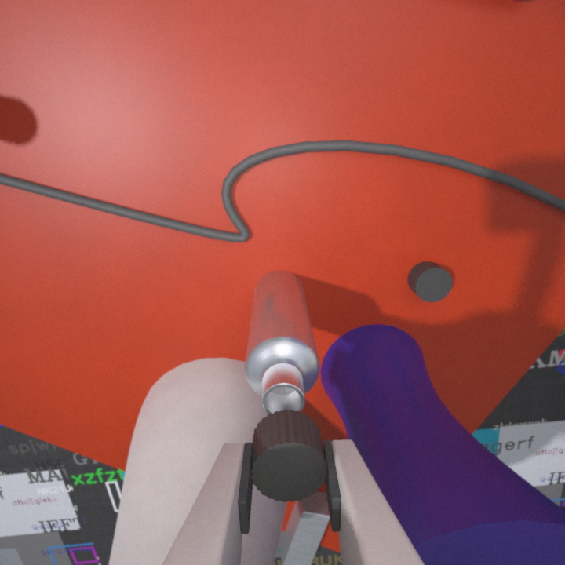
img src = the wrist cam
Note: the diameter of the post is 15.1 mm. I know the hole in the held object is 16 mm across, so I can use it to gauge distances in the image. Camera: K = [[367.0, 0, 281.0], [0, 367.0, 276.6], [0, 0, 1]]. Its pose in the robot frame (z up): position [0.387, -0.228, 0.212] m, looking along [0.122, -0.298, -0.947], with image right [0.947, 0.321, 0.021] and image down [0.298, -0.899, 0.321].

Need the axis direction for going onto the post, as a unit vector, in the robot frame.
[0.00, 0.00, -1.00]
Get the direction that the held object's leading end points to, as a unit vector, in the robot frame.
[-0.02, -0.02, -1.00]
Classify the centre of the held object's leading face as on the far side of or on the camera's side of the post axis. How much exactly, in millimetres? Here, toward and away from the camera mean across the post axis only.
far side, 3.9 mm
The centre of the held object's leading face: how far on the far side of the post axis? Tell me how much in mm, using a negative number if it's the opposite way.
+3.9
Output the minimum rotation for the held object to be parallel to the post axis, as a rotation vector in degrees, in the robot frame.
[1, -1, 0]
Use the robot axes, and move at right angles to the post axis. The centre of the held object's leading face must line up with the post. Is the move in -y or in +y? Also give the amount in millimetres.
+y, 3.5 mm
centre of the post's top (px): (283, 402)
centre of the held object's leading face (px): (286, 438)
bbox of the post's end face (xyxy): [262, 383, 305, 419]
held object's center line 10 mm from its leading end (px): (288, 462)
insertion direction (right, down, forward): [-0.02, -0.32, 0.95]
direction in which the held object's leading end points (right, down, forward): [-0.05, -0.31, 0.95]
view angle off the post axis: 37.6°
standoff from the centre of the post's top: 12.8 mm
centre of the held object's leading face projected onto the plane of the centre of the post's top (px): (285, 411)
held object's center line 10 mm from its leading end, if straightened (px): (287, 463)
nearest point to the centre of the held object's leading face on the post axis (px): (284, 428)
